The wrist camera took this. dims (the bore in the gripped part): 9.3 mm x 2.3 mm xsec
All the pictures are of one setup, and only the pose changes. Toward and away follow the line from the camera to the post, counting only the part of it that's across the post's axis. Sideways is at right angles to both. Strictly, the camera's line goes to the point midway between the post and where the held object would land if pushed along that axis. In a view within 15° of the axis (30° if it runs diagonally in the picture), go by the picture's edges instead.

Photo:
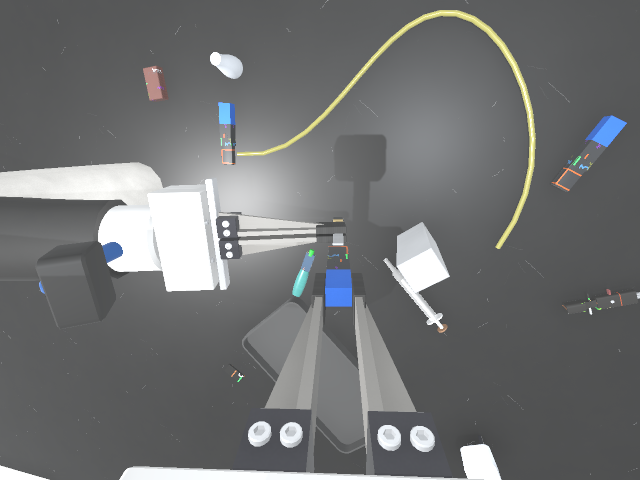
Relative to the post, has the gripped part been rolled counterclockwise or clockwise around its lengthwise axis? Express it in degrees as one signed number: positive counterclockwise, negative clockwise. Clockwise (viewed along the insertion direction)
0.0

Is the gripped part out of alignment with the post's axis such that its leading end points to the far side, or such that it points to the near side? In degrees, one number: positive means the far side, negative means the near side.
0.0

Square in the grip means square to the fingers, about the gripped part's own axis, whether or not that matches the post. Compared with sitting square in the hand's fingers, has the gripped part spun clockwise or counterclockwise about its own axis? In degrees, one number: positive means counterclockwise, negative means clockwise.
0.0

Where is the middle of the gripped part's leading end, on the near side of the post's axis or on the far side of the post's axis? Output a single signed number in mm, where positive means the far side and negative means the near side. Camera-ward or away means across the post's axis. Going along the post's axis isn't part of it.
0
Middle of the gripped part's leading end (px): (338, 250)
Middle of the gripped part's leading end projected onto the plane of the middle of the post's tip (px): (338, 244)
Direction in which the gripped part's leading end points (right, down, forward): [0.05, -0.30, 0.95]

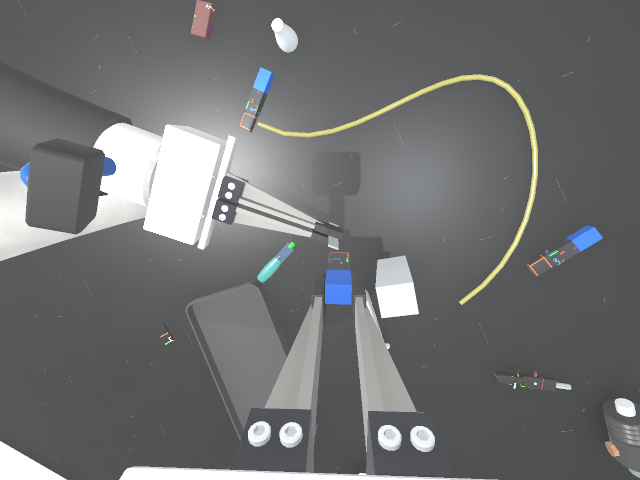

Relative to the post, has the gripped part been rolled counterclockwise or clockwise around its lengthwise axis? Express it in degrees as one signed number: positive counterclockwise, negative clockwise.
22.3

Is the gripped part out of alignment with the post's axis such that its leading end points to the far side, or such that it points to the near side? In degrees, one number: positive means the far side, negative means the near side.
3.9

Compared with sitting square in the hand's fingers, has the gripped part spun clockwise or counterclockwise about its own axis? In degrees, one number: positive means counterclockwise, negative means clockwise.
0.0

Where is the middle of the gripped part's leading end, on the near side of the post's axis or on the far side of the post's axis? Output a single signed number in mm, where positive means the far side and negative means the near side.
3
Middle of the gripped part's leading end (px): (339, 256)
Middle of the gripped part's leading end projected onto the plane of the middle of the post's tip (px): (339, 250)
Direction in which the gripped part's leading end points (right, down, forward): [0.07, -0.21, 0.98]

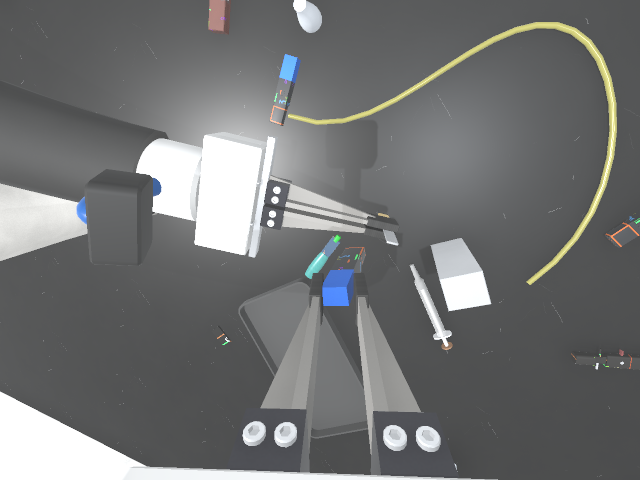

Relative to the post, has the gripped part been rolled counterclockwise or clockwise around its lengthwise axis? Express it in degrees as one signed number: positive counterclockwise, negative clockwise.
22.8

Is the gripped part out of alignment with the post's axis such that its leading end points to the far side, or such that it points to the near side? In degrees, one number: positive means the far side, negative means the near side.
5.2

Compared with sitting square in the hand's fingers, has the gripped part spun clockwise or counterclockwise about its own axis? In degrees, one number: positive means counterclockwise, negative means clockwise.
7.5

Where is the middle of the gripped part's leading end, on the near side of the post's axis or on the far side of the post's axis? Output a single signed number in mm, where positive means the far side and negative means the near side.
0
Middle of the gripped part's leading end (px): (355, 251)
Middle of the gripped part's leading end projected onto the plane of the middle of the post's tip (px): (355, 250)
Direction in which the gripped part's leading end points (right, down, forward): [0.26, -0.29, 0.92]

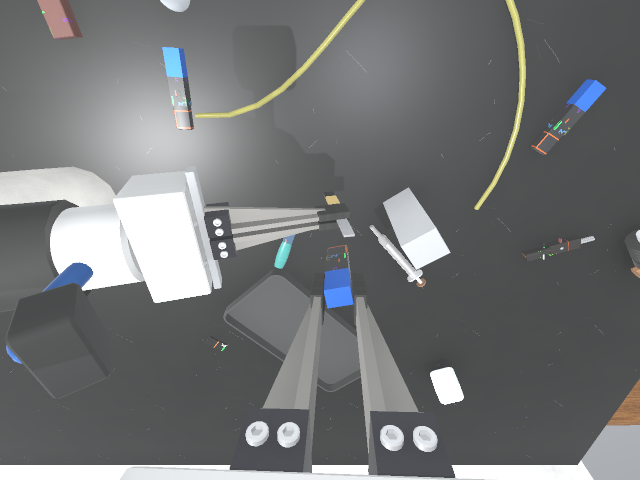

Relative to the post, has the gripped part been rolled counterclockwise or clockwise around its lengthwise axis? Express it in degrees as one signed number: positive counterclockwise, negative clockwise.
10.4

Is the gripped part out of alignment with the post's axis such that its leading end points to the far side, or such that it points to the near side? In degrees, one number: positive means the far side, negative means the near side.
17.2

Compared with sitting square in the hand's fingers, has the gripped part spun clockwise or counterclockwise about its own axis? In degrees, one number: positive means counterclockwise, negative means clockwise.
10.4

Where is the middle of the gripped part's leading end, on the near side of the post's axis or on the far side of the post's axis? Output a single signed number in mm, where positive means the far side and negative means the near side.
6
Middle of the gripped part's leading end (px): (338, 250)
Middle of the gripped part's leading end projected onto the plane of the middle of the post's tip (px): (337, 248)
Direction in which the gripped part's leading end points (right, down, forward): [0.05, -0.30, 0.95]

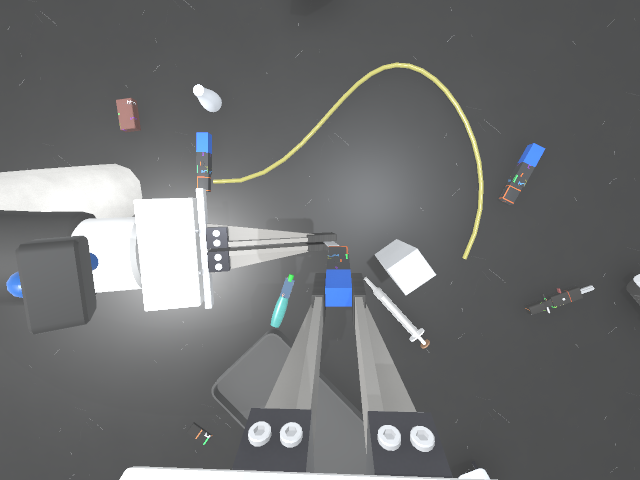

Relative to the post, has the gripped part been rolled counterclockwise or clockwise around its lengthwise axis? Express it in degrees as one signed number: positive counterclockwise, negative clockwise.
0.0

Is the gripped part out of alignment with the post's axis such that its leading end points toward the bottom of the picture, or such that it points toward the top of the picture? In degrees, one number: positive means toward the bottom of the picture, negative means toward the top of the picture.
-11.6

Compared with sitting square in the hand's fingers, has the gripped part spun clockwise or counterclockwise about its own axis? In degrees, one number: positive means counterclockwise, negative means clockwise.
0.0

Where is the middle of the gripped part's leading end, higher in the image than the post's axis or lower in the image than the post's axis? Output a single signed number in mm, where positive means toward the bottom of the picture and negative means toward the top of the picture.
0
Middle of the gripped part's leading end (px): (338, 250)
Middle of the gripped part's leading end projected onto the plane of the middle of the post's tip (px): (333, 246)
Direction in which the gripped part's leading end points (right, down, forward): [0.05, -0.30, 0.95]

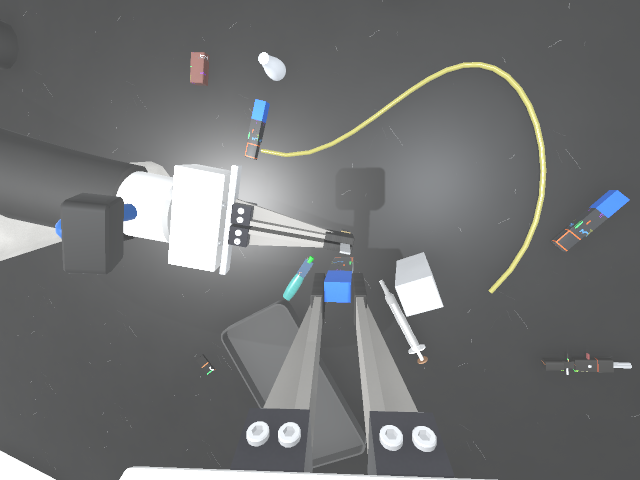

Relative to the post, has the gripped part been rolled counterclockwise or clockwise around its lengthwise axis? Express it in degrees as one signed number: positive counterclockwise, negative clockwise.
11.9

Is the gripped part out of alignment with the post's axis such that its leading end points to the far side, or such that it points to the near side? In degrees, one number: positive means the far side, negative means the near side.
5.4

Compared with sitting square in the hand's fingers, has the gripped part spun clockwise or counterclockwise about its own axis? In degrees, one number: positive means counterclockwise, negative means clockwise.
-0.4

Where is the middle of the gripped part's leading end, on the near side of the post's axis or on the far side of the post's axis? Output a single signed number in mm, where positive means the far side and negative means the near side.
1
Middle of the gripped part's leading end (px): (344, 261)
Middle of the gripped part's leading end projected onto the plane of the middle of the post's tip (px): (344, 254)
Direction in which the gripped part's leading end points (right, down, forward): [0.13, -0.14, 0.98]

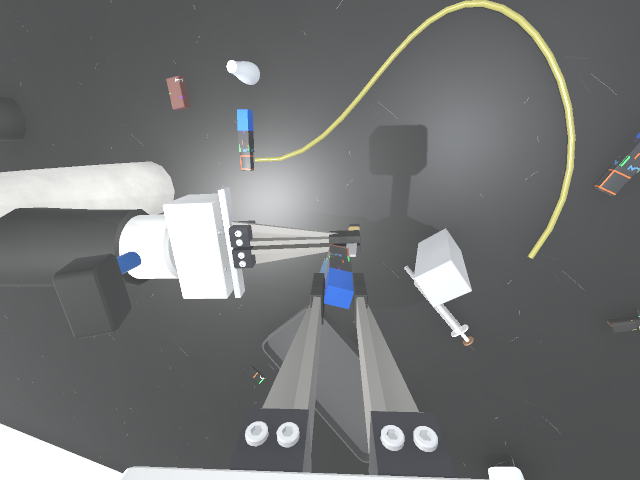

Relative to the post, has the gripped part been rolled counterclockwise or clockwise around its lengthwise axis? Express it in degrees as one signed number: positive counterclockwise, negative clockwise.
-16.2

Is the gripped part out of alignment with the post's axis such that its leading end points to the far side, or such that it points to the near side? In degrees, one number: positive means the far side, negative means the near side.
1.6

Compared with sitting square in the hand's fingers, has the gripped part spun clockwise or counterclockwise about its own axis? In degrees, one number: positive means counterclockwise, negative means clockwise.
-14.5

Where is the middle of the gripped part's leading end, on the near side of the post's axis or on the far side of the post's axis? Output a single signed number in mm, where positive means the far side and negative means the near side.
-4
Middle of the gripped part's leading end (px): (338, 250)
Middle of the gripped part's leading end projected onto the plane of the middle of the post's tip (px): (338, 248)
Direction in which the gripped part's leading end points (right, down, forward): [0.05, -0.30, 0.95]

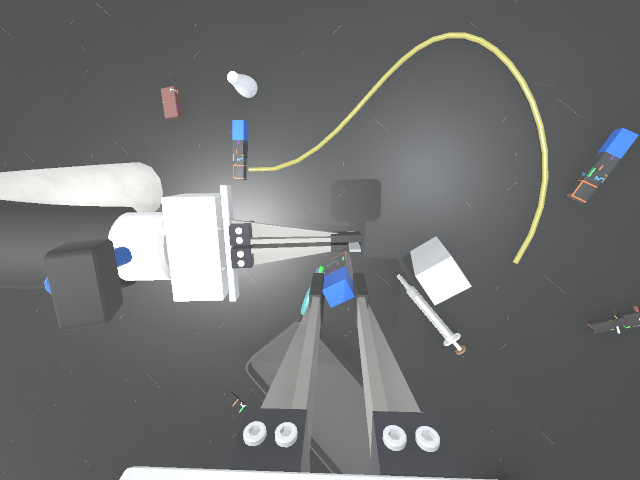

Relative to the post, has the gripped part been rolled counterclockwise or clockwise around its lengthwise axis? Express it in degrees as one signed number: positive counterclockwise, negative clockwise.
26.8

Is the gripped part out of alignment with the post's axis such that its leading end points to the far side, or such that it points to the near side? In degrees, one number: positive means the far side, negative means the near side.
1.4

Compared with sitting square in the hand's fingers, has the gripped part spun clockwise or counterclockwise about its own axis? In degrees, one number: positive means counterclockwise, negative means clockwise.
26.8

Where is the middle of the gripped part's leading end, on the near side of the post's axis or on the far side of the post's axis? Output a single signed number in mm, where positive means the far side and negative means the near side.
4
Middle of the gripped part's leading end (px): (340, 259)
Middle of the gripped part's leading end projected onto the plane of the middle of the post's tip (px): (340, 257)
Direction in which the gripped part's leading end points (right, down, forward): [0.08, -0.18, 0.98]
